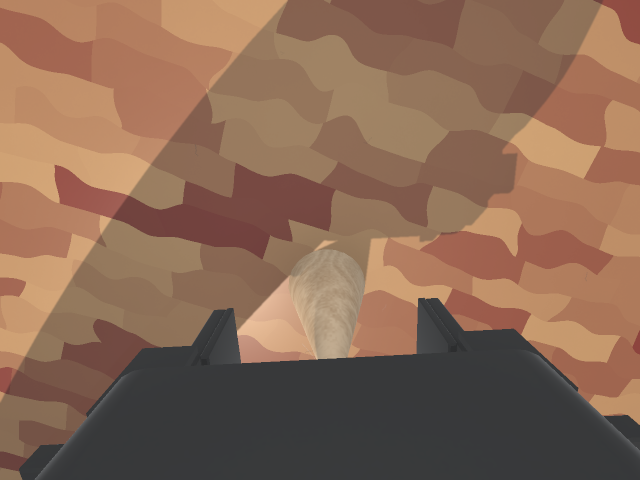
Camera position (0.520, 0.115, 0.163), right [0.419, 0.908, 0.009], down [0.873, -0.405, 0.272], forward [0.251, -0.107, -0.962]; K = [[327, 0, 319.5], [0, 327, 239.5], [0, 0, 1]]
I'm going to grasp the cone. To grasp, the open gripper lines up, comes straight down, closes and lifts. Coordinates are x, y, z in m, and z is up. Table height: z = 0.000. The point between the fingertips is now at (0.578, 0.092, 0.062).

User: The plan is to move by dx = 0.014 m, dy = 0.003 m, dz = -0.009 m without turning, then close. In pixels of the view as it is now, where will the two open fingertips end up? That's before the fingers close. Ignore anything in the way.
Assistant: (268, 352) and (430, 343)

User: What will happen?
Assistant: It's held firmly, and lifts cleanly.

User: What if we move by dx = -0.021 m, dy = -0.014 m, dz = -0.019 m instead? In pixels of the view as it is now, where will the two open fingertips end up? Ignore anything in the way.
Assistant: (192, 281) and (351, 273)

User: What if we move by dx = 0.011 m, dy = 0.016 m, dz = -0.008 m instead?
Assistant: (295, 333) and (461, 324)

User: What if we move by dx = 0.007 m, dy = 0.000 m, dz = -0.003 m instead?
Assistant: (249, 347) and (420, 338)

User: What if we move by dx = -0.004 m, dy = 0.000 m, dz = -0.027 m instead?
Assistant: (248, 294) and (394, 286)
